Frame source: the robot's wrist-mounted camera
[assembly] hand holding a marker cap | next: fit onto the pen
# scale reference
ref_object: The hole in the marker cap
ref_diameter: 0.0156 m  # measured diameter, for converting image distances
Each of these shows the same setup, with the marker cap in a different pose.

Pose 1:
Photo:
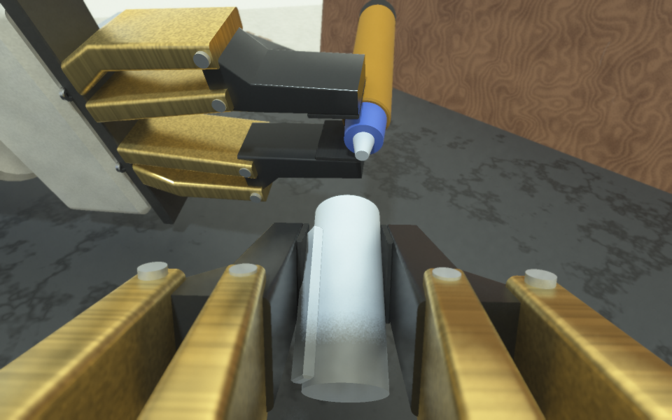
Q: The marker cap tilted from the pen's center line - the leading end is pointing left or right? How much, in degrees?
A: 5° left
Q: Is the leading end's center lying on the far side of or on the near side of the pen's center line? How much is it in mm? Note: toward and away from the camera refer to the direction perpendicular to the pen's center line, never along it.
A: 4 mm to the far side
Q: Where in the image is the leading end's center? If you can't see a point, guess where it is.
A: (347, 215)
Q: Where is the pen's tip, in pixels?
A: (361, 155)
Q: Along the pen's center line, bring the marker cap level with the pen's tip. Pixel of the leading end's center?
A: (353, 164)

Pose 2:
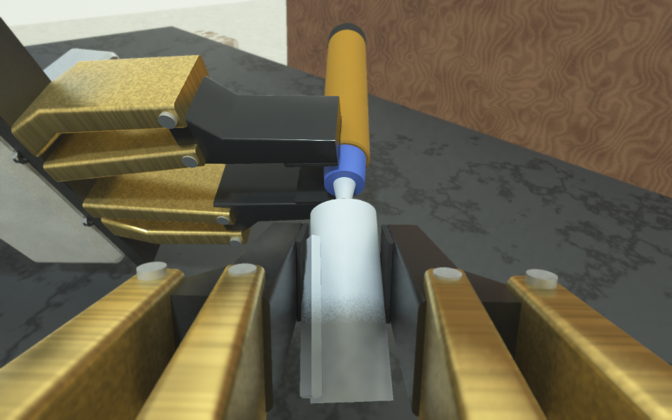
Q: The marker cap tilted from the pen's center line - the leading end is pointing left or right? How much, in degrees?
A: 3° left
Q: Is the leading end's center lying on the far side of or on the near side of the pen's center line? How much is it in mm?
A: 5 mm to the near side
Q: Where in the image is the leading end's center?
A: (343, 214)
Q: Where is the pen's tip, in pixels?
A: (344, 202)
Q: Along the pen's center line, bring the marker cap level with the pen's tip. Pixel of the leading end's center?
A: (343, 193)

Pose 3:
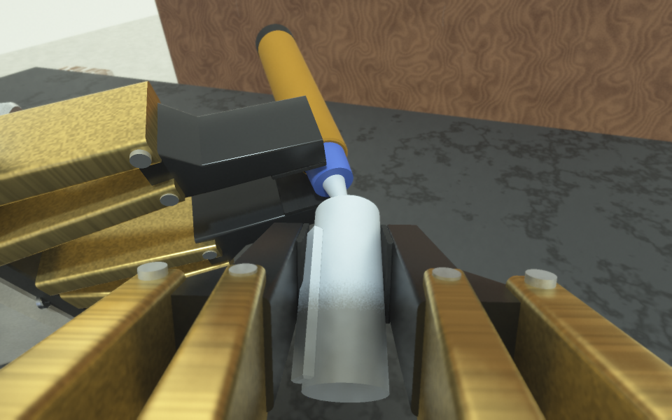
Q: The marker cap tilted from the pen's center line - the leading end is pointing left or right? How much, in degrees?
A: 19° right
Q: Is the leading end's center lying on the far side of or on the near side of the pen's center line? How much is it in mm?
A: 0 mm
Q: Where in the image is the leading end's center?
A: (347, 215)
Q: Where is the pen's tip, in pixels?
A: (341, 200)
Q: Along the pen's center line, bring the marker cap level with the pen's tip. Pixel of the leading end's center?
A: (341, 200)

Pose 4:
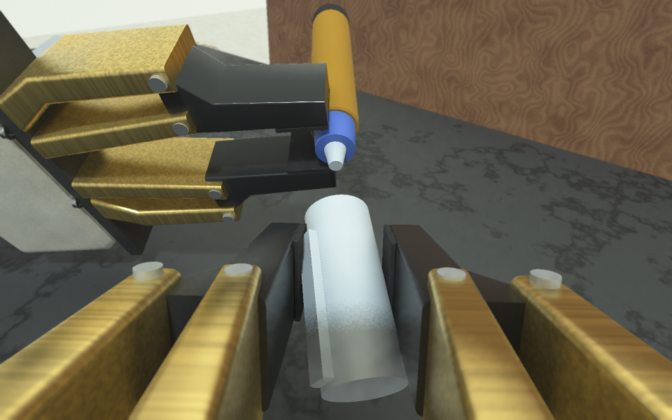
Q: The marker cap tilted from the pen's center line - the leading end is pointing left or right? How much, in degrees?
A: 6° left
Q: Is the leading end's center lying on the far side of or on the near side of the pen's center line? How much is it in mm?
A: 4 mm to the far side
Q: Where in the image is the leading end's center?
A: (336, 215)
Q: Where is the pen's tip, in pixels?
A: (335, 165)
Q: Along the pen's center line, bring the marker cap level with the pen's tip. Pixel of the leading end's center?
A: (335, 173)
